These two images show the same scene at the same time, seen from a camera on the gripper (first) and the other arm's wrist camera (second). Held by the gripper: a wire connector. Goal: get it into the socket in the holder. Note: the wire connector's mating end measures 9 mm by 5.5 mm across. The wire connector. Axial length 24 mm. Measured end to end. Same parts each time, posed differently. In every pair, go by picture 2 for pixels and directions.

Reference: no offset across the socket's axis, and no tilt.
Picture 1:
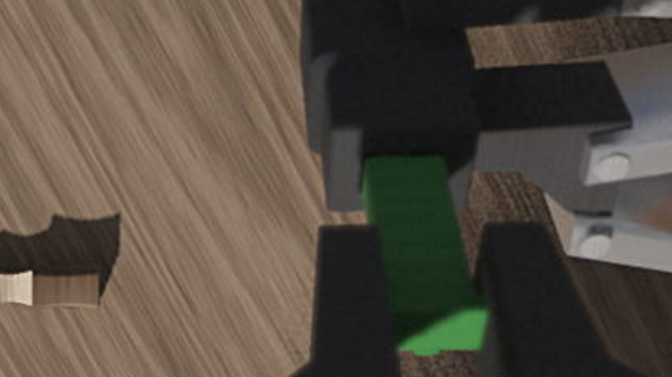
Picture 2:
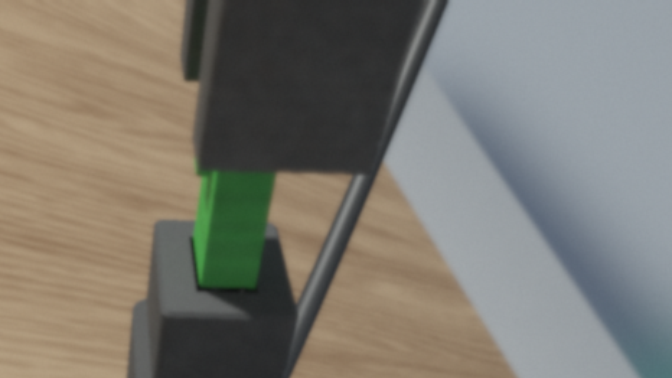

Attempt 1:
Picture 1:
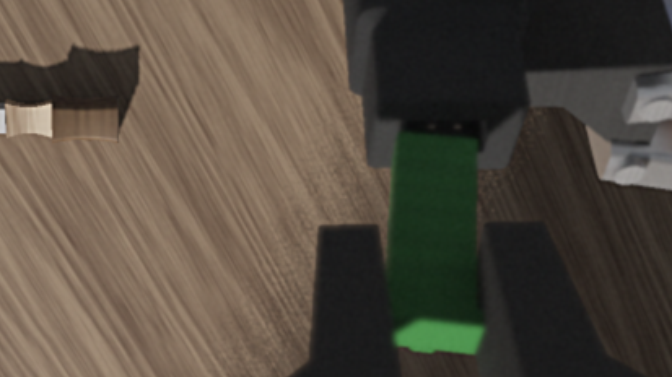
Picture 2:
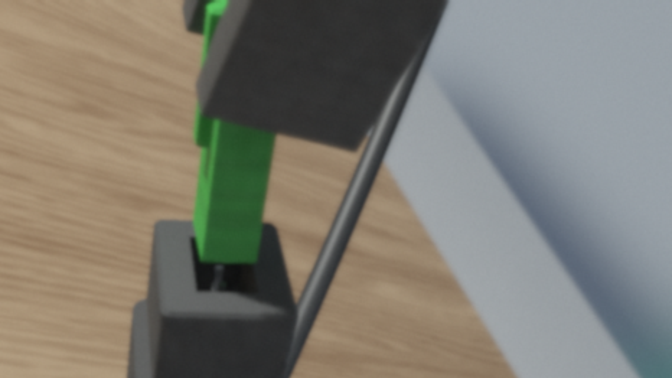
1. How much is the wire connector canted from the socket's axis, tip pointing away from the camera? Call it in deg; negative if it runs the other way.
-7
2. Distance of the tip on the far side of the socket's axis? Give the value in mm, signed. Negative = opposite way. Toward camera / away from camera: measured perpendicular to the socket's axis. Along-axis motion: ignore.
2
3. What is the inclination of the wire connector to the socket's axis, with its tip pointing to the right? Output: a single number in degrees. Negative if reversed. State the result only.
1

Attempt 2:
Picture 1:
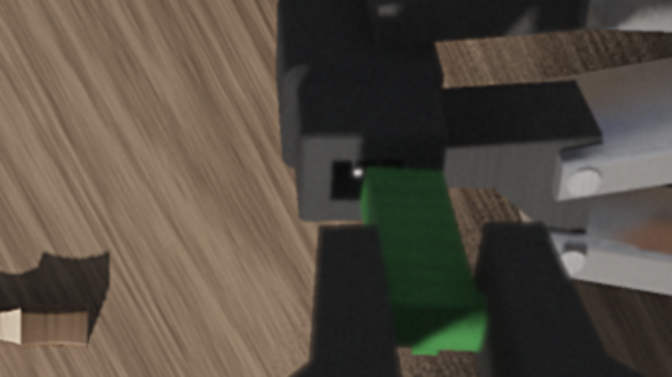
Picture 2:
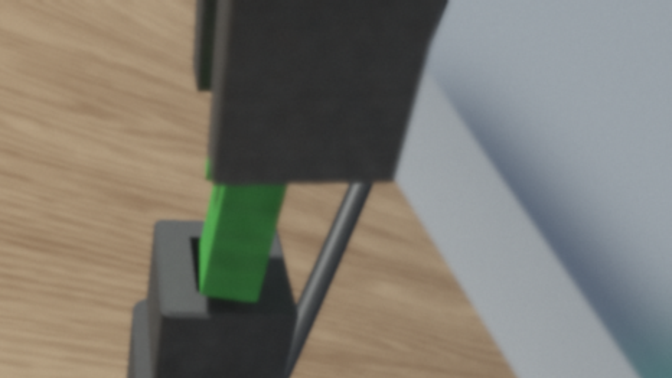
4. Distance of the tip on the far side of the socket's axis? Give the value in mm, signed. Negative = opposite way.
-3
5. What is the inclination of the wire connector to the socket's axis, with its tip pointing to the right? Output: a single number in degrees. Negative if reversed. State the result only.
-3

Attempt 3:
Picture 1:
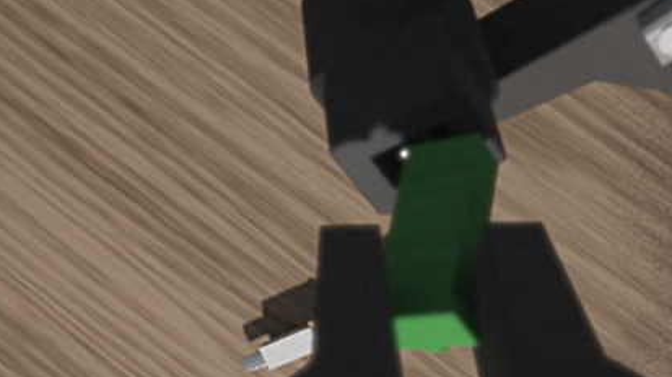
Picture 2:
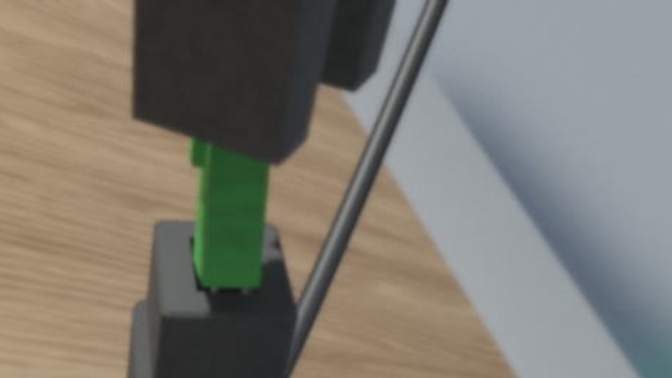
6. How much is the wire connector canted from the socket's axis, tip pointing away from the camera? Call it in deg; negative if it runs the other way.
-19
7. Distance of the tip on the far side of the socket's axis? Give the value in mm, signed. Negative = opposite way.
-4
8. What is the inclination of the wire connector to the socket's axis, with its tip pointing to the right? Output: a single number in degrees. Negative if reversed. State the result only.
5
